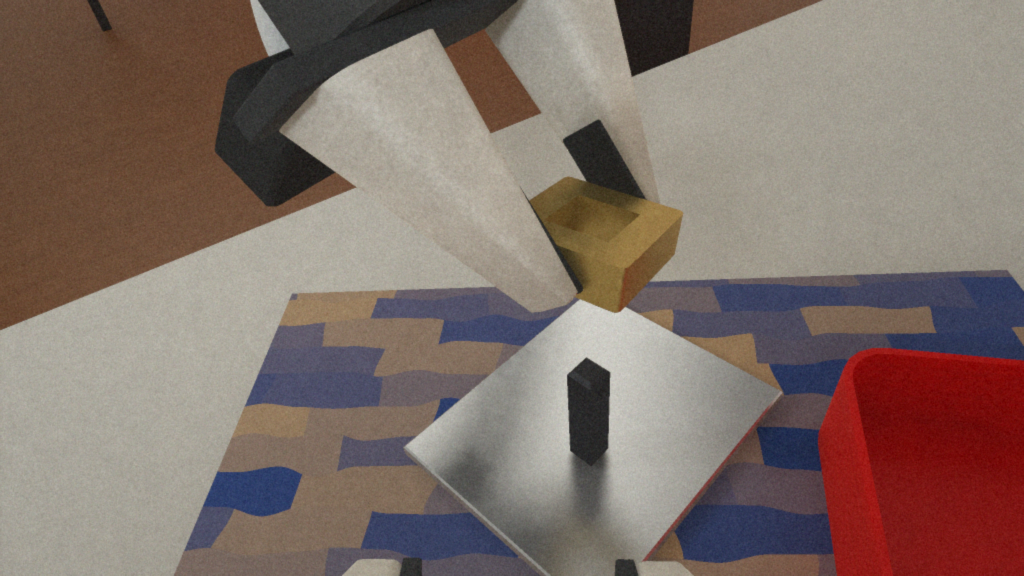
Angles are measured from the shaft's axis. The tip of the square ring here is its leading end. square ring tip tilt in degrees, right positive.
-7

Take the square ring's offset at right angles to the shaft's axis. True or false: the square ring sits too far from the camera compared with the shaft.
False

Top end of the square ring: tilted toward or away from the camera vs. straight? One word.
away

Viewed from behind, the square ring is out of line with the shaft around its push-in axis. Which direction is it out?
Counterclockwise

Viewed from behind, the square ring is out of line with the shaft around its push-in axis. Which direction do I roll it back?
Clockwise
